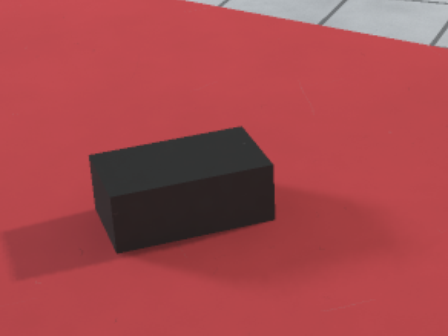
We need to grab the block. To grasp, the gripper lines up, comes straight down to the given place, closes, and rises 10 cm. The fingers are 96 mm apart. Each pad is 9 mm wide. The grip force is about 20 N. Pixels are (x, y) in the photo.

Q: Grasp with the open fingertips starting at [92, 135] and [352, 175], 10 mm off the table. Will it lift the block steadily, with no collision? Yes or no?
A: No
